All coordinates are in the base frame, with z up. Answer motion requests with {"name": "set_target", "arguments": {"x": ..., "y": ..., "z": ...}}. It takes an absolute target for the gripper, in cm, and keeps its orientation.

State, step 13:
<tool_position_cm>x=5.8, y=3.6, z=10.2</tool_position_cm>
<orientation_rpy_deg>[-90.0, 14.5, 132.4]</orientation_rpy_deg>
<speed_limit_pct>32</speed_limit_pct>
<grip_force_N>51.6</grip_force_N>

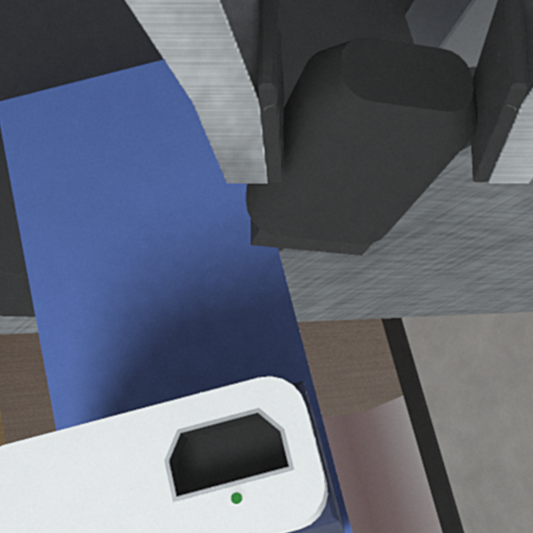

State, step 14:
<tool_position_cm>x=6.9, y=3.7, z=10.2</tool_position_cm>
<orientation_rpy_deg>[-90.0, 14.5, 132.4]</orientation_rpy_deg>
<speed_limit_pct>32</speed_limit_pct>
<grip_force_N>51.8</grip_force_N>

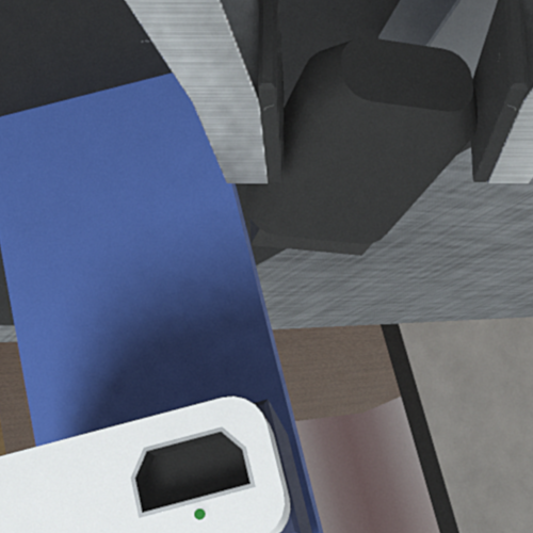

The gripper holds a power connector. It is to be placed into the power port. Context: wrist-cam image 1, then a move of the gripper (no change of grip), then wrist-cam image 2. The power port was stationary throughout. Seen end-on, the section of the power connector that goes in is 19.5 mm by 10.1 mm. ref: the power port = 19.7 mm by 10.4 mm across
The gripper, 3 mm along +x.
{"name": "set_target", "arguments": {"x": 7.2, "y": 3.7, "z": 10.2}}
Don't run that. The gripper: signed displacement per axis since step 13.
x=1.1, y=0.1, z=0.0
